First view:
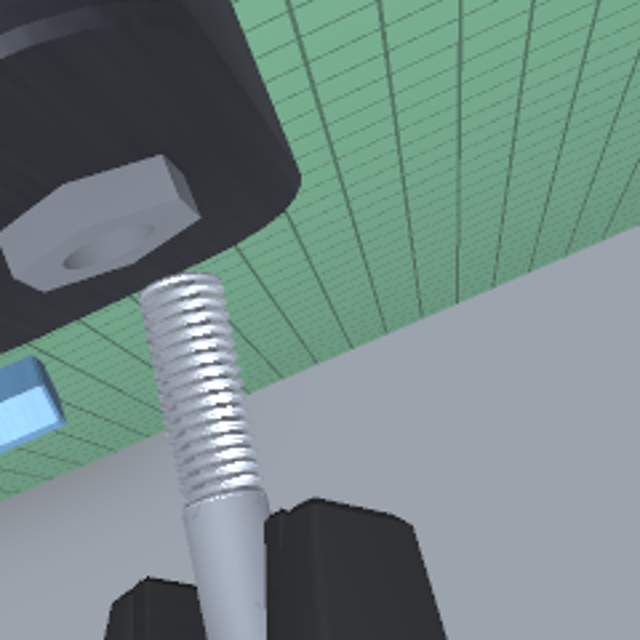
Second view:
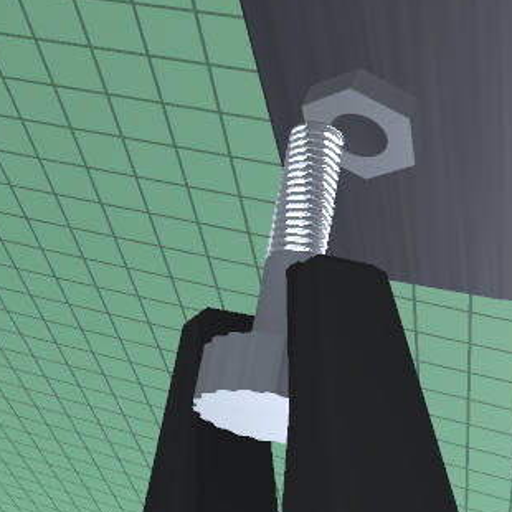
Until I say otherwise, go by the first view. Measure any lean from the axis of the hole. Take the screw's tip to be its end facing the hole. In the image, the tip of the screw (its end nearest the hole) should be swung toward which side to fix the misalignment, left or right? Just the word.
left
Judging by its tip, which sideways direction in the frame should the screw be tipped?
Left
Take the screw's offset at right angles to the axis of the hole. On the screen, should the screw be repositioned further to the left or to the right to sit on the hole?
It should be repositioned further to the left.
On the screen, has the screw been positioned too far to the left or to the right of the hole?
It has been positioned too far to the right.
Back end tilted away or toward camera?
toward
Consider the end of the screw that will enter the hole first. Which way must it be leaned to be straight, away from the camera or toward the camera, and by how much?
Toward the camera, 8°
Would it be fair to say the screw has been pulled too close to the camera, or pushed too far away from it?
pushed
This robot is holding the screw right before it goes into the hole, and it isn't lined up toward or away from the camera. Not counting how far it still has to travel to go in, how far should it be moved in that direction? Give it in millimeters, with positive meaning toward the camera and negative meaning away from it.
+2.8 mm
